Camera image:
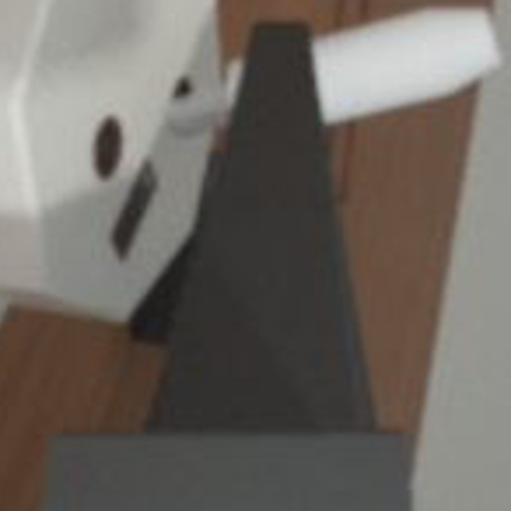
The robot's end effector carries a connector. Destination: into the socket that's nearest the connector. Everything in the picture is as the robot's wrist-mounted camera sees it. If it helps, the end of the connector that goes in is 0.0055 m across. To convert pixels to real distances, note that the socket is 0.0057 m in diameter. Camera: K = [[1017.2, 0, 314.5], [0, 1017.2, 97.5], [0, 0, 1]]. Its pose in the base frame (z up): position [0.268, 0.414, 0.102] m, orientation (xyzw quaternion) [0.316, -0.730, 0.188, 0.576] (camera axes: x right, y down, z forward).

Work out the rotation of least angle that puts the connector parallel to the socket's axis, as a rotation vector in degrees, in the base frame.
[-15, -12, 0]
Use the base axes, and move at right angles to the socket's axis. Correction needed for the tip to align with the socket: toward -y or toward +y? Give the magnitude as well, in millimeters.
4.9 mm -y
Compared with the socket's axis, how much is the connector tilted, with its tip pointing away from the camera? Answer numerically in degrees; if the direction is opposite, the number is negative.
0
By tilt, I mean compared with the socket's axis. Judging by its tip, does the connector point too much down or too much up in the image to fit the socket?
down
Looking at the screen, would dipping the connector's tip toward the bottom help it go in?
No
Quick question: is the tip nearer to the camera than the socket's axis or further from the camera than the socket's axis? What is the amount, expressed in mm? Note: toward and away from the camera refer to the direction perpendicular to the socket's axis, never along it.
4.7 mm nearer
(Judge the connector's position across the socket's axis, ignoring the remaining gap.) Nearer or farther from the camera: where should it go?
farther
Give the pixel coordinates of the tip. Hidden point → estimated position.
[172, 120]
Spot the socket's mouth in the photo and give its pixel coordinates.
[181, 103]
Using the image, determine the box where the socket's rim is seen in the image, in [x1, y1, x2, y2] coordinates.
[173, 84, 189, 123]
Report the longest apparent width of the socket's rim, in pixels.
39
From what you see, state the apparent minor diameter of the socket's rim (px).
15
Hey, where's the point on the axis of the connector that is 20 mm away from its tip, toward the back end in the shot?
[305, 85]
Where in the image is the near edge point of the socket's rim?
[174, 102]
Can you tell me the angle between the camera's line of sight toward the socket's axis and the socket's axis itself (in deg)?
67
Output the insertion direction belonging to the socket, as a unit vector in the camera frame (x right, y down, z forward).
[-0.96, -0.09, 0.26]
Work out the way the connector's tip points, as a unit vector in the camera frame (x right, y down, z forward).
[-0.94, 0.24, 0.24]
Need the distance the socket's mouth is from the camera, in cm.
14.9 cm
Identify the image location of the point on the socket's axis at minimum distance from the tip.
[186, 104]
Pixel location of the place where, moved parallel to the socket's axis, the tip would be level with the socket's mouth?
[167, 119]
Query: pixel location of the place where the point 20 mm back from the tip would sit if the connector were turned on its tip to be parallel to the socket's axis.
[308, 134]
